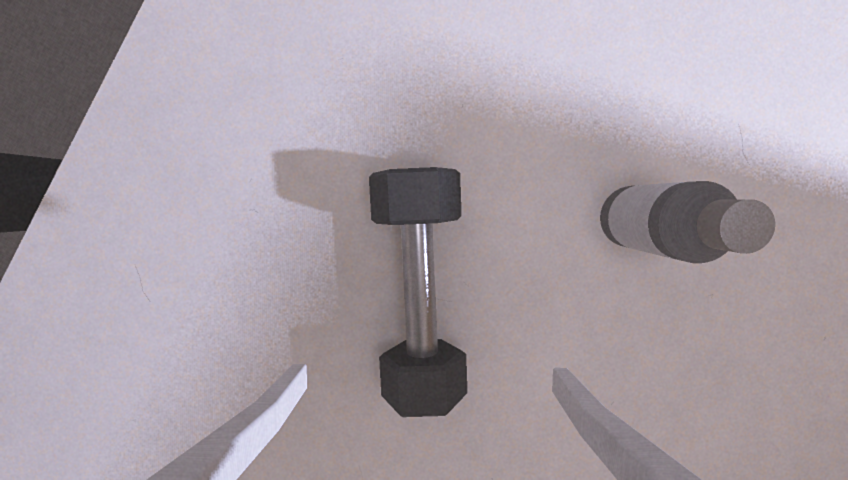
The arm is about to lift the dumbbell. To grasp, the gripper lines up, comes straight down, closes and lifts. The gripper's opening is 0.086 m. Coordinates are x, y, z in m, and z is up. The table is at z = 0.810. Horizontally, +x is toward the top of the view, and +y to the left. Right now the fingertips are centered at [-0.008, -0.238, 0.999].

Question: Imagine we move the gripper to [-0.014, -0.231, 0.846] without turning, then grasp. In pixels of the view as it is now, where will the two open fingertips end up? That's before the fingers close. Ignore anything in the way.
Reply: [362, 291] and [478, 292]

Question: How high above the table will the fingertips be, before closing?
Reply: 0.036 m

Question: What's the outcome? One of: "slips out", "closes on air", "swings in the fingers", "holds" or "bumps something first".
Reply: slips out
